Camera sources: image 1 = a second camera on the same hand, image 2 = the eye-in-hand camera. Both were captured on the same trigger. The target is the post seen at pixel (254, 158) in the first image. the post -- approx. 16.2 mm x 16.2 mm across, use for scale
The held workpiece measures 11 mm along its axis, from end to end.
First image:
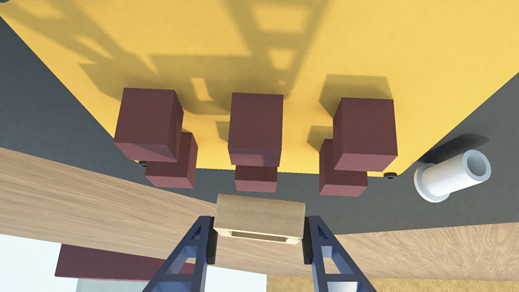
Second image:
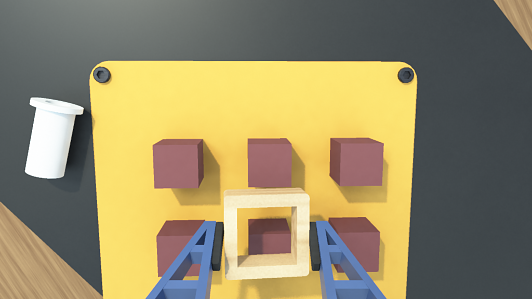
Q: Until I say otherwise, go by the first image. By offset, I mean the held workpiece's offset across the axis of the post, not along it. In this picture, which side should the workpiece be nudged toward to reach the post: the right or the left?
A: It should be nudged toward the left.
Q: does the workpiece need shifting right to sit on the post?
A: no
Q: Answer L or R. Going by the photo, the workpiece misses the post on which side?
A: R
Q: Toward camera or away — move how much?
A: 14.9 mm toward the camera.
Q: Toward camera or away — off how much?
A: 14.9 mm away from the camera.
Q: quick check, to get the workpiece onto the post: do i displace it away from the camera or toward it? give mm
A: toward the camera, 14.9 mm
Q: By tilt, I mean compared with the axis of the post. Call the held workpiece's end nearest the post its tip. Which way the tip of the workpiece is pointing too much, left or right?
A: It points too much to the right.
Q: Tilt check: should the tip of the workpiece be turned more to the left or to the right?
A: left
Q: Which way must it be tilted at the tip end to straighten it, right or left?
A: left
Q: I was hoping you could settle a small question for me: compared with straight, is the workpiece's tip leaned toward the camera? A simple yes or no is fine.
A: Yes
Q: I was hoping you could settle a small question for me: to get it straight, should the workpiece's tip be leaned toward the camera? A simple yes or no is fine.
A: No
